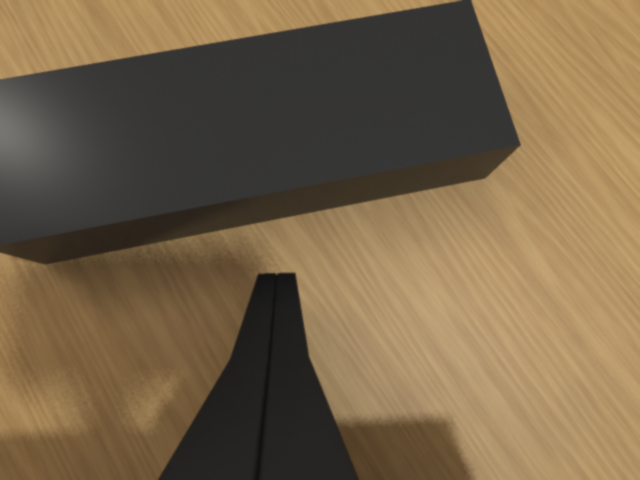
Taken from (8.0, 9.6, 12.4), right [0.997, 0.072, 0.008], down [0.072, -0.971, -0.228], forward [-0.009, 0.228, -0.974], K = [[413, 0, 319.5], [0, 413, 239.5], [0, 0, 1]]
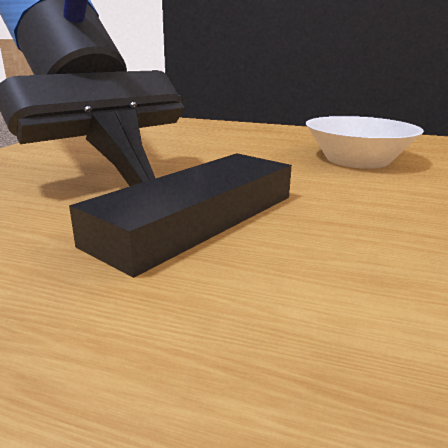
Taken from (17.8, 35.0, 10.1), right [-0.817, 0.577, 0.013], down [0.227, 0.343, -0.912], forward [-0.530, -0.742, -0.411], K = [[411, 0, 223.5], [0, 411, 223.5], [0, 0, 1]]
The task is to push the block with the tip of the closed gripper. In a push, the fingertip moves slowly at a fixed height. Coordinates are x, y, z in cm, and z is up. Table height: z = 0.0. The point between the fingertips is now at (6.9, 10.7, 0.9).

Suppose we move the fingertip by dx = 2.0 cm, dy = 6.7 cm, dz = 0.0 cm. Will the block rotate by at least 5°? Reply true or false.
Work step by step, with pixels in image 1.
The push goes from (279, 293) to (364, 84).
In image 1, it goes mostly up.
The center of mass is at (253, 134). Projected to the push's height, it's at (255, 139).
The push's line passes right of the center of mass.
Pushing up, right of the center of mass, turns it counterclockwise.
Answer: true

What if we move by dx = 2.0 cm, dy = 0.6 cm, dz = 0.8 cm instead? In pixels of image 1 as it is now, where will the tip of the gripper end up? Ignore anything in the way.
(354, 273)
